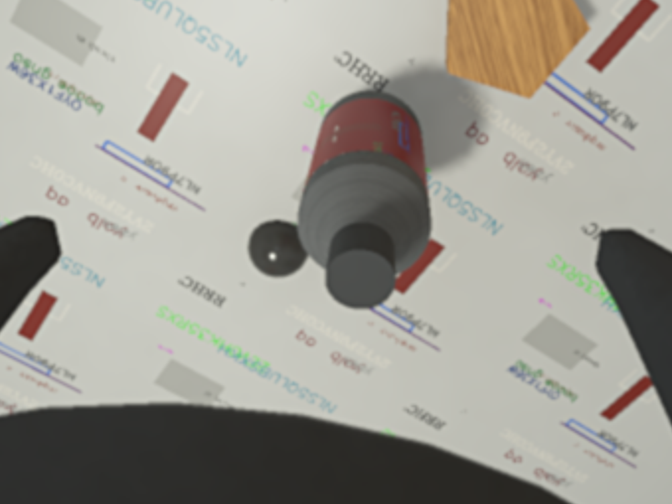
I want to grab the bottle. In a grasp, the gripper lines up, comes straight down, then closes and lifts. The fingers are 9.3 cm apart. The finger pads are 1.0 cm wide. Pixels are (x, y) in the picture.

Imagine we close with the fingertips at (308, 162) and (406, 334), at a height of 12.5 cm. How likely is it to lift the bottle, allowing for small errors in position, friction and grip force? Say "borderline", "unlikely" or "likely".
likely
